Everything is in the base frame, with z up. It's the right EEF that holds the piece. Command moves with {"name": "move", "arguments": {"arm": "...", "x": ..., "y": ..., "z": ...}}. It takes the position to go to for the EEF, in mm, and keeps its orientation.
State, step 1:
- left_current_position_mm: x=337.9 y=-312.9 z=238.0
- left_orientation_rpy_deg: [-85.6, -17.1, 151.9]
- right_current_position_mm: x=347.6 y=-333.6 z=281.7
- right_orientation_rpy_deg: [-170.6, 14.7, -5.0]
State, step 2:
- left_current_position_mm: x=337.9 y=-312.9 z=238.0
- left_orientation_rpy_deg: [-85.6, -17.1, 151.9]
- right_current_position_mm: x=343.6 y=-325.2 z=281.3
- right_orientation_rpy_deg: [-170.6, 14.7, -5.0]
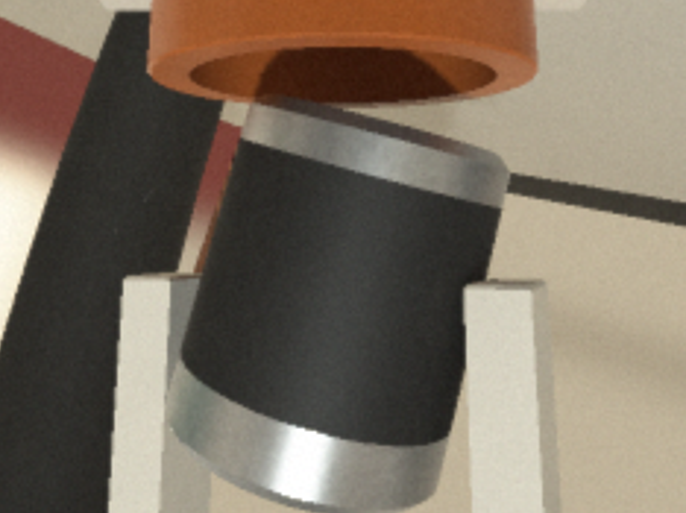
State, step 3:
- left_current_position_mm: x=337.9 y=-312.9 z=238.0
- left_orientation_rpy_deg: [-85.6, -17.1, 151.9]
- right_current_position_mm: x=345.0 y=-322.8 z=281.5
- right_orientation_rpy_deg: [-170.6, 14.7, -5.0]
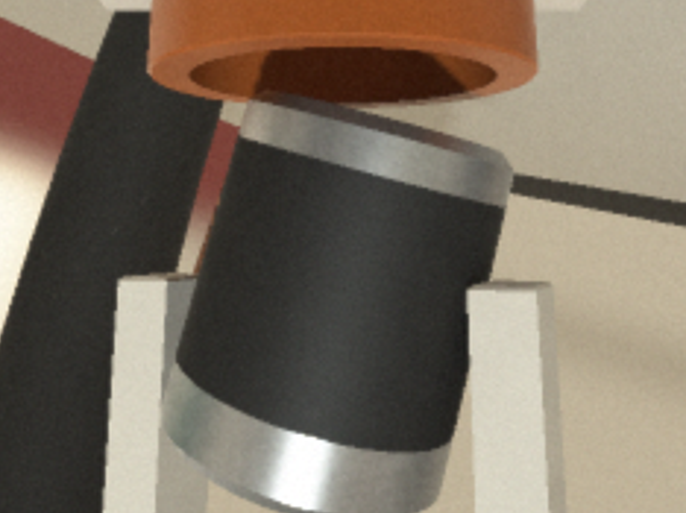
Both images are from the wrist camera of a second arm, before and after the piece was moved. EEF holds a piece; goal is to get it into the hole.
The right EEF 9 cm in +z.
{"name": "move", "arguments": {"arm": "right", "x": 345.0, "y": -322.8, "z": 371.5}}
